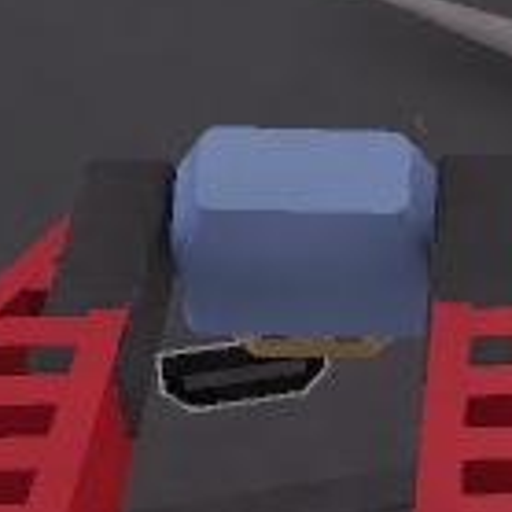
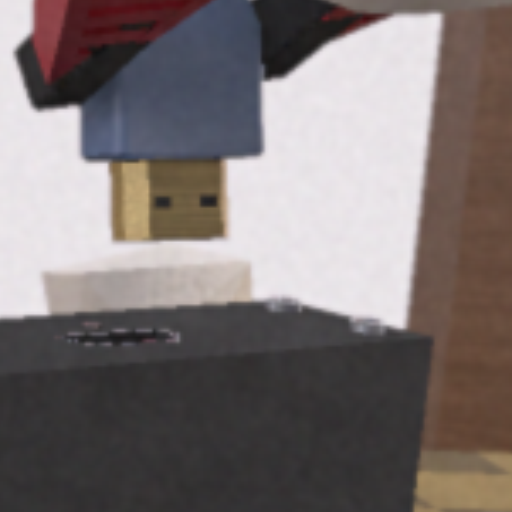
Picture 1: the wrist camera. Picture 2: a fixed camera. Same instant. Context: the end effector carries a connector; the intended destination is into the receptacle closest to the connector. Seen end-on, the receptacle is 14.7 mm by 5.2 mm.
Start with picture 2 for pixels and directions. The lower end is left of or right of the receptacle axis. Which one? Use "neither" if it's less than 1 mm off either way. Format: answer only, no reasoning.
Right
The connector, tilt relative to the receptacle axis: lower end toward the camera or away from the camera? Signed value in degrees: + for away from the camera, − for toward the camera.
-8
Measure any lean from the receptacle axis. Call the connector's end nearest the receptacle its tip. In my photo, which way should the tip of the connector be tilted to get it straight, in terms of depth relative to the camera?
Away from the camera
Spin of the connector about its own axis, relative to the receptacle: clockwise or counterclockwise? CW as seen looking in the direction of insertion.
Clockwise
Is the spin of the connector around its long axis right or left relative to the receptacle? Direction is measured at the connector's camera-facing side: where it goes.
Left
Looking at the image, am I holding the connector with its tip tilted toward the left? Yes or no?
No
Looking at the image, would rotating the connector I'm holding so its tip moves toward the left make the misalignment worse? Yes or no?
No
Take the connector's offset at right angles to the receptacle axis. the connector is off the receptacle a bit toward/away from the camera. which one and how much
away, 4.6 mm
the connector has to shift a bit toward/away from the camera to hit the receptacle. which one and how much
toward, 4.6 mm
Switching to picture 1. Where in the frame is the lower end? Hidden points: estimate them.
(313, 334)
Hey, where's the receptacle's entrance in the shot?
(244, 372)
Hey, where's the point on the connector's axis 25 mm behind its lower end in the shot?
(306, 199)
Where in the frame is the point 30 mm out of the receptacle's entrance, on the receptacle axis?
(229, 288)
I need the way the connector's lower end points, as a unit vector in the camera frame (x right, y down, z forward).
[-0.12, 0.50, 0.86]
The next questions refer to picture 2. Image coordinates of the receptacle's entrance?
(124, 337)
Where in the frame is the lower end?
(175, 241)
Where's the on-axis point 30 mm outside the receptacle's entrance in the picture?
(151, 64)
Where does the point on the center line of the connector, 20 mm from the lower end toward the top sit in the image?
(170, 60)
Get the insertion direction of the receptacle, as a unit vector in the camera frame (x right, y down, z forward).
[-0.08, 0.98, 0.18]
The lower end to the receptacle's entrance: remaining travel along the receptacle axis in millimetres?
10.6 mm
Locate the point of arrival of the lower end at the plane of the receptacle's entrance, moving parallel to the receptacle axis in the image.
(166, 334)
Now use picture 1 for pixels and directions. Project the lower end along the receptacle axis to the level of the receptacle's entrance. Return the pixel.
(314, 361)
